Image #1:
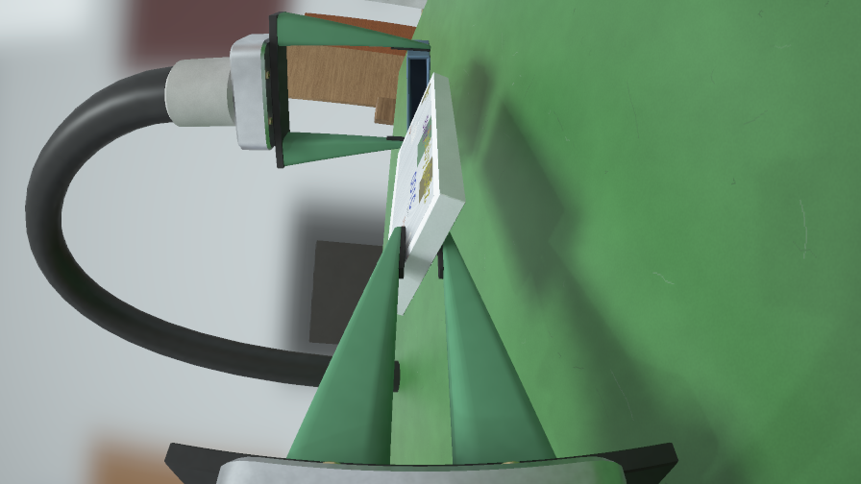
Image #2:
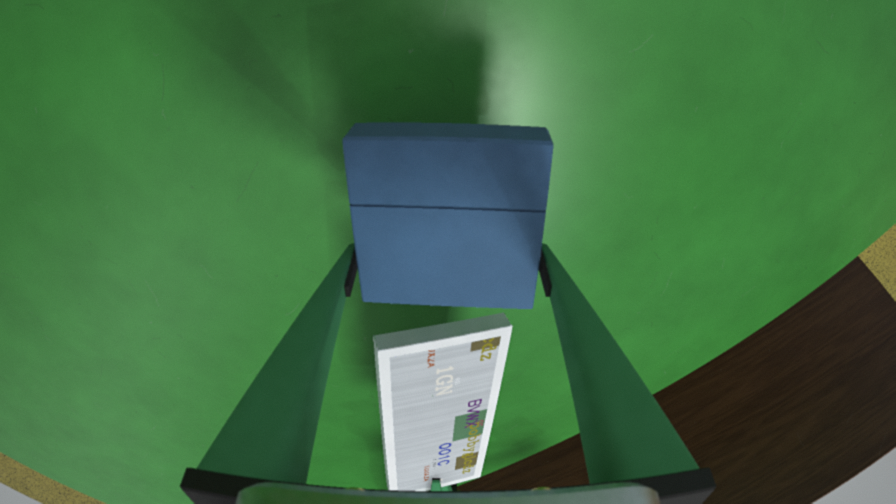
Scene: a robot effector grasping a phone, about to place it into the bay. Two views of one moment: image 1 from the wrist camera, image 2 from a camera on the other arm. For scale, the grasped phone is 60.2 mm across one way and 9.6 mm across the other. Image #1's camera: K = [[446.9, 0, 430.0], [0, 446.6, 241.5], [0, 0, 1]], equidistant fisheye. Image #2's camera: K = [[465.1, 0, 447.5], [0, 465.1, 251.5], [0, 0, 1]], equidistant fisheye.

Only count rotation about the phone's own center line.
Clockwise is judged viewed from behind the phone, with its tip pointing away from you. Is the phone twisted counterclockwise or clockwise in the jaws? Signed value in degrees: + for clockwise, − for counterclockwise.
22
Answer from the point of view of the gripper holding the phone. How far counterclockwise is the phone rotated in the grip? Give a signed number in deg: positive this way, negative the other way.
-22
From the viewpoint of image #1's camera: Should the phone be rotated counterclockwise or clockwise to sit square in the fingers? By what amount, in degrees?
counterclockwise, 22°
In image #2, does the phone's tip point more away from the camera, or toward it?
toward
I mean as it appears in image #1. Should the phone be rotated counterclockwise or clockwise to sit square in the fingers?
counterclockwise
